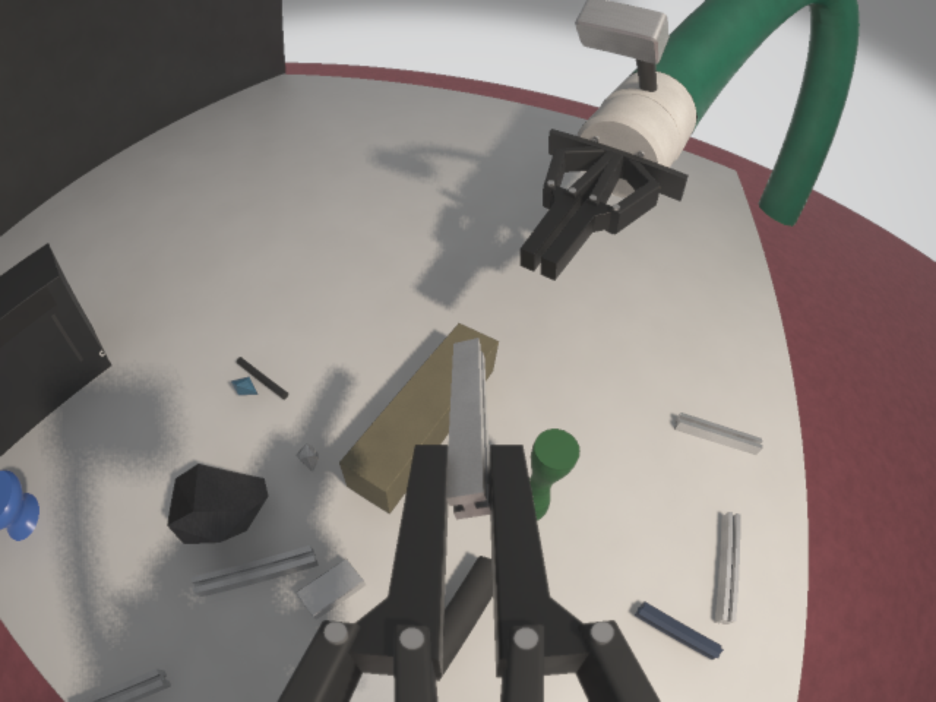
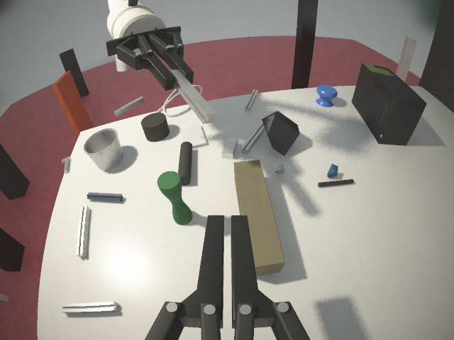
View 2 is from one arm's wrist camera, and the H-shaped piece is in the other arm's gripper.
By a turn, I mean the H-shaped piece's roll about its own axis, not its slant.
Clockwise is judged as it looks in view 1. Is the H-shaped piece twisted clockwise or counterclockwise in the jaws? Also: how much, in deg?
counterclockwise, 15°
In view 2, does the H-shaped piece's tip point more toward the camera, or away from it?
toward
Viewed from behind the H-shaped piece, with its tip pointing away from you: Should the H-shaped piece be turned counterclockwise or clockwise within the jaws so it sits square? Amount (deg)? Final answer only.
clockwise, 15°
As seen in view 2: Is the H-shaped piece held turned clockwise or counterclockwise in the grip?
clockwise
